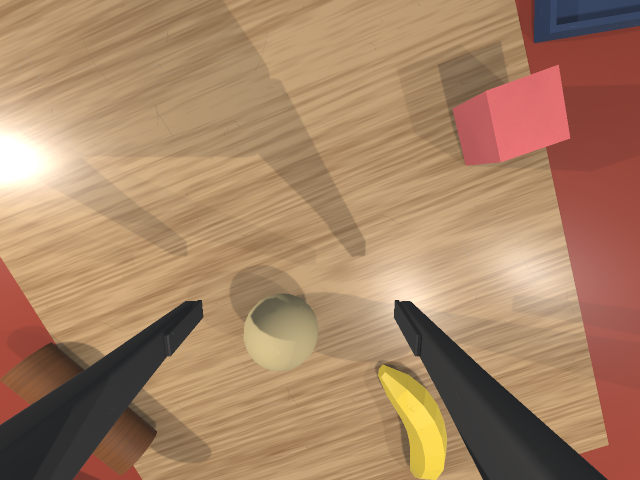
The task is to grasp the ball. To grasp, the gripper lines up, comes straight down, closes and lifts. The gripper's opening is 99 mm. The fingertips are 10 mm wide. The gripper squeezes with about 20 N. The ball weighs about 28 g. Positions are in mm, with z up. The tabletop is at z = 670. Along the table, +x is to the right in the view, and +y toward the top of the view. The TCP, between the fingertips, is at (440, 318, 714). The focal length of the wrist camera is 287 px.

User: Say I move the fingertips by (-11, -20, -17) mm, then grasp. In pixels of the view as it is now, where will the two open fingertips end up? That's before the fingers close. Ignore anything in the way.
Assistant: (198, 327) and (366, 327)

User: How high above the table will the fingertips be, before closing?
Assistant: 27 mm

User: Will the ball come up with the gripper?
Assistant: Yes

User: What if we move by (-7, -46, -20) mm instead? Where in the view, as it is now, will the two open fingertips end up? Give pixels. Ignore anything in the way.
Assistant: (210, 363) and (370, 363)

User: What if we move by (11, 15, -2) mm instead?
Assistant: (222, 280) and (415, 280)

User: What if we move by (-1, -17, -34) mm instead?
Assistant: (224, 309) and (377, 310)

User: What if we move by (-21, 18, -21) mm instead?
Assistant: (178, 263) and (350, 263)

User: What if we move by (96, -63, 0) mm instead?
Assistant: (382, 411) and (557, 411)

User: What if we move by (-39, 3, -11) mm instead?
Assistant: (139, 295) and (318, 295)

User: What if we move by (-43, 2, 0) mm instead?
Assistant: (118, 304) and (311, 304)

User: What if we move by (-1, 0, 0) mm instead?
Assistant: (201, 308) and (392, 308)
